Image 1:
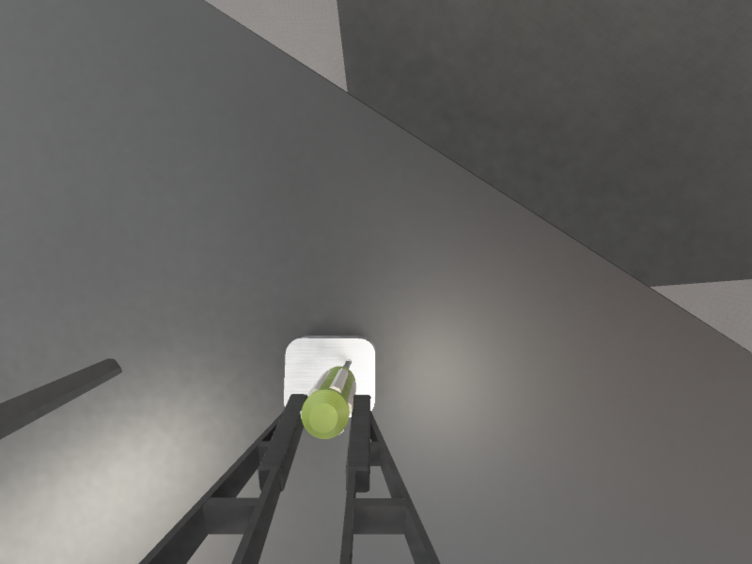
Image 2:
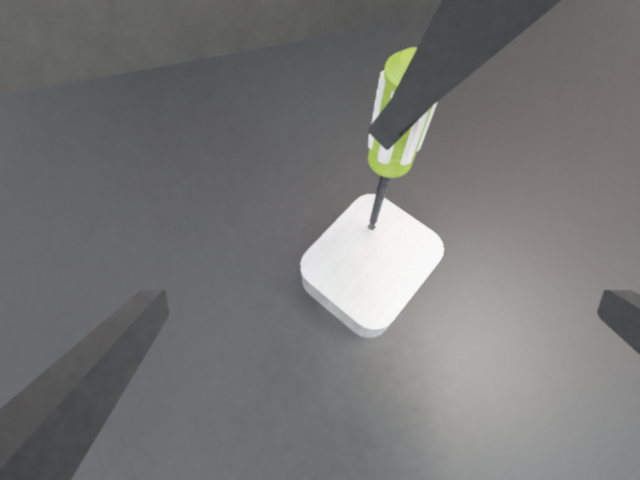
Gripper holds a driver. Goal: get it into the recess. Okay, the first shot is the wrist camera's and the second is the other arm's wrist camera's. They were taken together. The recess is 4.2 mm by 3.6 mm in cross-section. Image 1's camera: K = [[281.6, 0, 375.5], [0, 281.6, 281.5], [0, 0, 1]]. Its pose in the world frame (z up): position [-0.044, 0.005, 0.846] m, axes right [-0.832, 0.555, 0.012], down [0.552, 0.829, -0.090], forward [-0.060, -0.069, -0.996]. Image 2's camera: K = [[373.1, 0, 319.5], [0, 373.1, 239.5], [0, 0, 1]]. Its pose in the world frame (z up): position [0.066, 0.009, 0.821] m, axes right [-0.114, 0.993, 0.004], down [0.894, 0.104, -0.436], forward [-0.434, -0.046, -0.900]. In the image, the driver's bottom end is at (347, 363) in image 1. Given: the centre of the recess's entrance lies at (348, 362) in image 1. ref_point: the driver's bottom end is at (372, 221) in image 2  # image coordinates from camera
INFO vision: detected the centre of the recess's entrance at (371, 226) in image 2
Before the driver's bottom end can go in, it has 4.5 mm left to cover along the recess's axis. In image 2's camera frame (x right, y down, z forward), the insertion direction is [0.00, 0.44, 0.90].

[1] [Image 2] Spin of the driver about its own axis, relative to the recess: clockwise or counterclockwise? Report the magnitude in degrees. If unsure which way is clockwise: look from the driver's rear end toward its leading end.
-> Hard to tell from this view: somewhere between 13° clockwise and 20° counterclockwise. A closer look or another angle would help.

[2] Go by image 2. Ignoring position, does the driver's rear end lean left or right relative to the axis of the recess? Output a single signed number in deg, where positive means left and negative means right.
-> 0

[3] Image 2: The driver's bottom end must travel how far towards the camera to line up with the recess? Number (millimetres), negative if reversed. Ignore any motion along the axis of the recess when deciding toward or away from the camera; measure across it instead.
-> -0.1
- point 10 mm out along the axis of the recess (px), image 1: (347, 365)
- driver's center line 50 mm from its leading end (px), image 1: (336, 388)
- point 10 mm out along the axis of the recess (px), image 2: (374, 215)
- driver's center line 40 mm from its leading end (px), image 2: (388, 165)
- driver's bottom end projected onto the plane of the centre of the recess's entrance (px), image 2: (371, 226)
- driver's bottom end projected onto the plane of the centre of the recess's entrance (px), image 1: (348, 362)
